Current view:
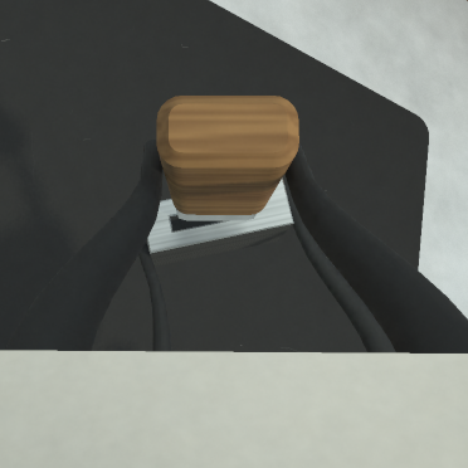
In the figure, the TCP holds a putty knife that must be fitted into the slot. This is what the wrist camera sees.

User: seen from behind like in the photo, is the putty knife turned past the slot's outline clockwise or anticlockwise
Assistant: clockwise

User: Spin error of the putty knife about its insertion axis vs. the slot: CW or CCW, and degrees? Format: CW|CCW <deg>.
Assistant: CW 12

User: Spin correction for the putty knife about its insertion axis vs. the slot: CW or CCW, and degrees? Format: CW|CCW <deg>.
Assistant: CCW 12

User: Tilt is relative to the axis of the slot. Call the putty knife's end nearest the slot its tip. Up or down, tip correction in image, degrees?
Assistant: Down 2°

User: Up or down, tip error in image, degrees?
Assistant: Up 2°

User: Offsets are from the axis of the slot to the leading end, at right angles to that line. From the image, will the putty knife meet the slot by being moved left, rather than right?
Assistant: Yes

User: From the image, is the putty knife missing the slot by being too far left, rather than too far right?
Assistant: No

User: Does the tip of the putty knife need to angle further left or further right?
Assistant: Further left

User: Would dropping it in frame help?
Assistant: No

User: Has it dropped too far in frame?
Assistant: Yes

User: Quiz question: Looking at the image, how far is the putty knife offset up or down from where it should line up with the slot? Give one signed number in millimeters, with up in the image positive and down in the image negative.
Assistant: -2.2 mm
